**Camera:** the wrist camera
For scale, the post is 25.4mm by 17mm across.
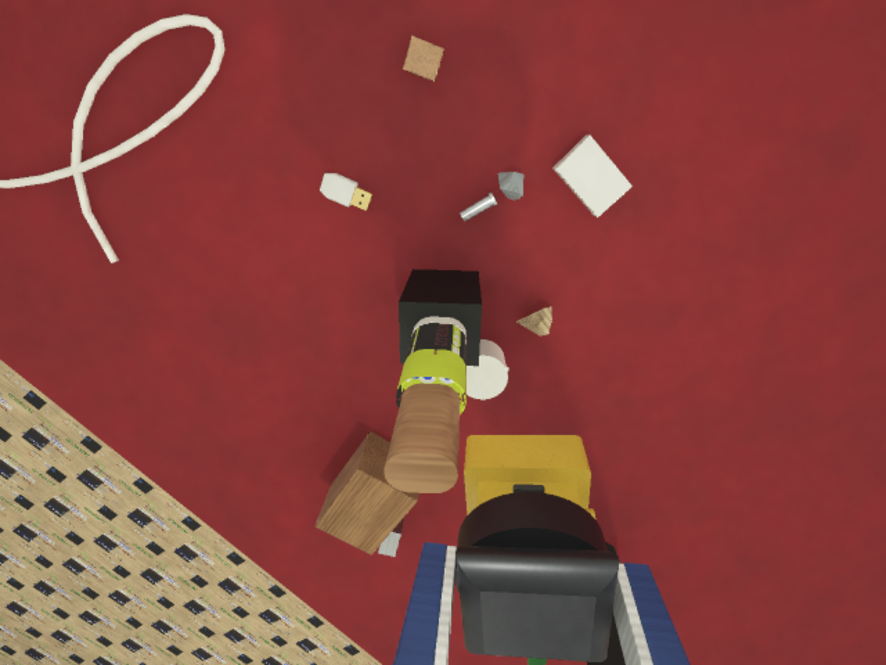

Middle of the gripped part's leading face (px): (523, 468)
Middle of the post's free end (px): (420, 473)
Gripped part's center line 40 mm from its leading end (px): (533, 585)
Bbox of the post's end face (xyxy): [384, 452, 457, 493]
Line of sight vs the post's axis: 41°
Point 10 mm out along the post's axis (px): (417, 495)
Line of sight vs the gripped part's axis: 43°
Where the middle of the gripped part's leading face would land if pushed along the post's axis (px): (521, 459)
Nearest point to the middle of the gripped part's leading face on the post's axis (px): (419, 481)
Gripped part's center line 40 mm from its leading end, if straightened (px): (543, 580)
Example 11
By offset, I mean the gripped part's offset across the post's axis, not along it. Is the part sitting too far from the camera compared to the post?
No
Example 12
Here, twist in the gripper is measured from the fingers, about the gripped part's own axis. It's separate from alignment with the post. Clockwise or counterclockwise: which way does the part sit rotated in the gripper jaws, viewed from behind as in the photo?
Counterclockwise
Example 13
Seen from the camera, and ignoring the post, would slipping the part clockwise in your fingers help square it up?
Yes
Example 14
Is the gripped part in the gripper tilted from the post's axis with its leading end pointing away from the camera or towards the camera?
Towards
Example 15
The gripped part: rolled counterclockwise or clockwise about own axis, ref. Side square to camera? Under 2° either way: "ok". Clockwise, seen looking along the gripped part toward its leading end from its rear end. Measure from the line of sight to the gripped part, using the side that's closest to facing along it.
Clockwise
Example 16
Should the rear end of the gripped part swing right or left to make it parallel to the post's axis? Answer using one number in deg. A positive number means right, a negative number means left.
+3
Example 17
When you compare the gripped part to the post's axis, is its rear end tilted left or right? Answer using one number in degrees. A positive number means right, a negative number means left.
-3
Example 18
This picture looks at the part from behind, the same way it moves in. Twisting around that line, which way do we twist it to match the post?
Clockwise.
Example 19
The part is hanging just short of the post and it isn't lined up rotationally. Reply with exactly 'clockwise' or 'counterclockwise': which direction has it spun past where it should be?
counterclockwise
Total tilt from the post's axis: 4°
